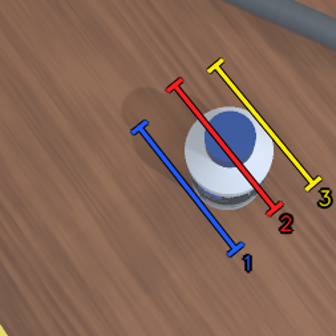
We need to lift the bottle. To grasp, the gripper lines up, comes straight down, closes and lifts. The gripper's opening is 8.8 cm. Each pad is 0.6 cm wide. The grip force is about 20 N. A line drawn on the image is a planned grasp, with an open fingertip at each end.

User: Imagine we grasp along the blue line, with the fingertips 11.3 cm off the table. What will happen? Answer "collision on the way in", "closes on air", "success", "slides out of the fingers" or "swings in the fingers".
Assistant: closes on air
